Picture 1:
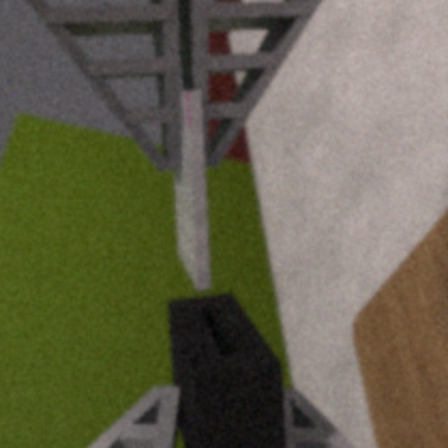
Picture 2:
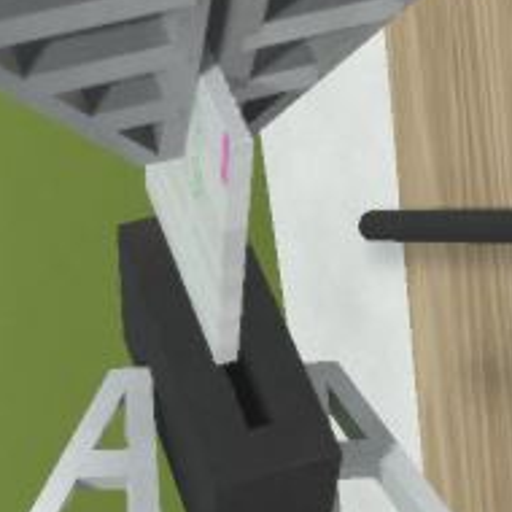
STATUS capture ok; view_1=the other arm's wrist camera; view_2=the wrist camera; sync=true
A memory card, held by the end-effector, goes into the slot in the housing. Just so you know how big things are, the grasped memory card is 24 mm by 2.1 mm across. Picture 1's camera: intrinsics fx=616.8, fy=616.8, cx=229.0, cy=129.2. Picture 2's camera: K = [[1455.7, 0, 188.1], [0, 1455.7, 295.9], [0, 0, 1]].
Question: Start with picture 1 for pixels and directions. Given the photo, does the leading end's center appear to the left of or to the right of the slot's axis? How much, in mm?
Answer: Left, 3.6 mm

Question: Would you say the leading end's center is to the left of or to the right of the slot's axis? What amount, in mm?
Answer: Left, 3.6 mm

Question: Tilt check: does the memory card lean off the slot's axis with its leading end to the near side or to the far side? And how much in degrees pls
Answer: 0.0°

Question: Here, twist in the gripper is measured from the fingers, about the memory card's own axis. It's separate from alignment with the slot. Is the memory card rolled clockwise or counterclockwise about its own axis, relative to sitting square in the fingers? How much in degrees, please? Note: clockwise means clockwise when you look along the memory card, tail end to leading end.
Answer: 0.0°

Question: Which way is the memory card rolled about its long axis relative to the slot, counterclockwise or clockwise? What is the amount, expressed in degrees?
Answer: 0.0°

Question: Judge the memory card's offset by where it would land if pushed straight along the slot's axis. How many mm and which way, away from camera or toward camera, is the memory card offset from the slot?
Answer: 1.2 mm away from the camera.
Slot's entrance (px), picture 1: [216, 326]
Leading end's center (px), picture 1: [192, 270]
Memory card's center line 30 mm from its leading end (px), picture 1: [184, 103]
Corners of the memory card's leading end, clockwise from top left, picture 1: [178, 254], [189, 253], [210, 289], [197, 291]
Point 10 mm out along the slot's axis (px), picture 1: [213, 271]
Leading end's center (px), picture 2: [189, 269]
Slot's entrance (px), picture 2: [223, 330]
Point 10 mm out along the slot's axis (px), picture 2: [226, 274]
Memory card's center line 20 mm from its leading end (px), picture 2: [192, 136]
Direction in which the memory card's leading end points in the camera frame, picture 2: [-0.02, 0.59, 0.81]
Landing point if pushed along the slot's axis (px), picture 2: [188, 326]
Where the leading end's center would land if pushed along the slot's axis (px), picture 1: [196, 325]

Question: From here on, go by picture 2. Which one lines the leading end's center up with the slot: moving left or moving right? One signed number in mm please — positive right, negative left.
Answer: 3.8

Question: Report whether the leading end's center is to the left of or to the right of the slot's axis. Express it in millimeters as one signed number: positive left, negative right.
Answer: 3.8

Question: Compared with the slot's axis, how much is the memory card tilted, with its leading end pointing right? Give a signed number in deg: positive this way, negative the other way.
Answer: -0.6
